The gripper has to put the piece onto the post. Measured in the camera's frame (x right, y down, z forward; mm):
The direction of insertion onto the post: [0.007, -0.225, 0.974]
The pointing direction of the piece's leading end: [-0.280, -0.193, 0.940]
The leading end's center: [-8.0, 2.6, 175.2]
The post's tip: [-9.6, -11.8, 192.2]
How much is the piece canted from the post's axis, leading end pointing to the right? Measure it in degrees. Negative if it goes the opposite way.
-17

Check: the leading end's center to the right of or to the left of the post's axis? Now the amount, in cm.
0.2 cm right

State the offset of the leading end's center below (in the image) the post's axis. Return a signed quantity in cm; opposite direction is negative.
1.0

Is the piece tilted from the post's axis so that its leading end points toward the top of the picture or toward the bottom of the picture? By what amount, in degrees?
1° down
